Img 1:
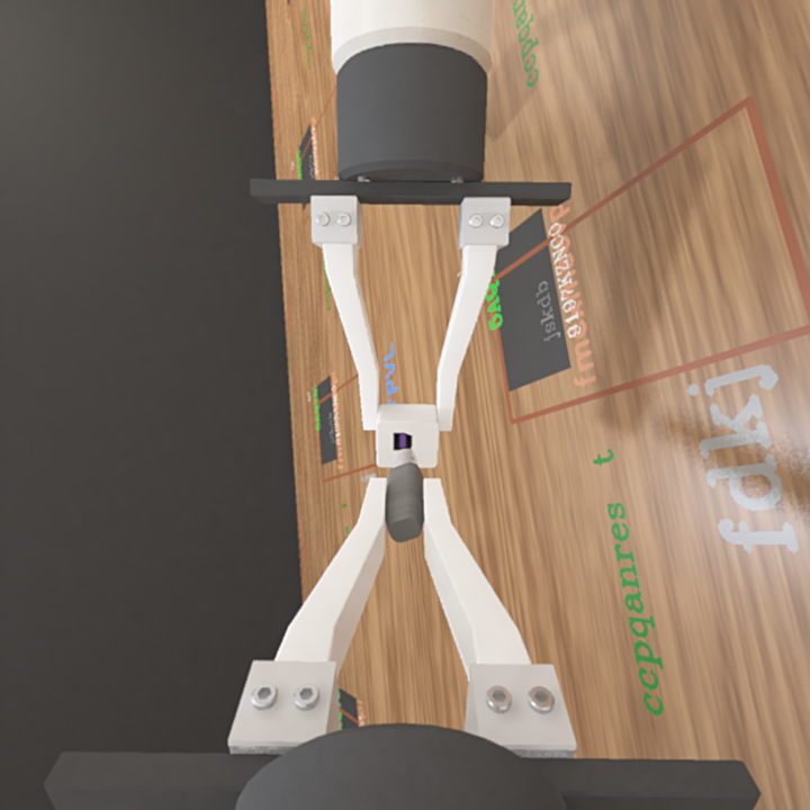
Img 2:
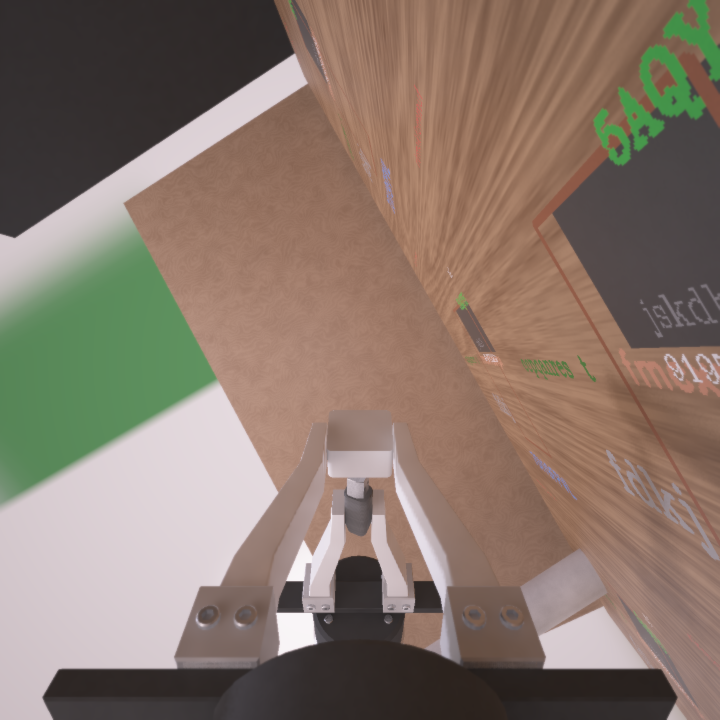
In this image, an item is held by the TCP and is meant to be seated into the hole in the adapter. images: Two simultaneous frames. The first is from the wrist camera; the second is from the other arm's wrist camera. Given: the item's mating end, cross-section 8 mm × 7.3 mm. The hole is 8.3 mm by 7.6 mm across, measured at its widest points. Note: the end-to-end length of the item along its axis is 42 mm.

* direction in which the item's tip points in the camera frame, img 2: [0.01, -0.77, -0.64]
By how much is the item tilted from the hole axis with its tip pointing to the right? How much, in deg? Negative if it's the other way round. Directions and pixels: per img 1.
0
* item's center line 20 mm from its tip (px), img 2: [358, 501]
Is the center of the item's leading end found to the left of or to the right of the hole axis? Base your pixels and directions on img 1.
right
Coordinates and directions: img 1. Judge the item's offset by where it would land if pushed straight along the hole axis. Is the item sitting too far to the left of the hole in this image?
No
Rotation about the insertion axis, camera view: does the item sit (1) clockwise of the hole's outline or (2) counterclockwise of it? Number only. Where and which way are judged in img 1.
2
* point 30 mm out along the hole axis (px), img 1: [401, 483]
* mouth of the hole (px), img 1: [402, 441]
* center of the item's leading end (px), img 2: [358, 474]
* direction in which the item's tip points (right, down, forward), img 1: [0.01, -0.45, 0.89]
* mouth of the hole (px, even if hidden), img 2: [355, 459]
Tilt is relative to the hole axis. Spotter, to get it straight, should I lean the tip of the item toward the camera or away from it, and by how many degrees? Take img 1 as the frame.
Away from the camera, 2°
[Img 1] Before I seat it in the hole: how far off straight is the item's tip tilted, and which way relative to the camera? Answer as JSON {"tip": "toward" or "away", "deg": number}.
{"tip": "toward", "deg": 2}
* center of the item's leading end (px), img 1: [406, 457]
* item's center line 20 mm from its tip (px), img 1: [405, 488]
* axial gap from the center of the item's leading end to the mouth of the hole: 1.08 cm
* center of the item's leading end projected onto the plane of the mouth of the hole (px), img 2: [358, 458]
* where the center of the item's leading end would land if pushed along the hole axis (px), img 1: [406, 443]
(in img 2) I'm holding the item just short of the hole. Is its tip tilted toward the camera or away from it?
Toward the camera.
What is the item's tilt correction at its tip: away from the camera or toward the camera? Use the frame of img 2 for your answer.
The tip needs 2° away from the camera.
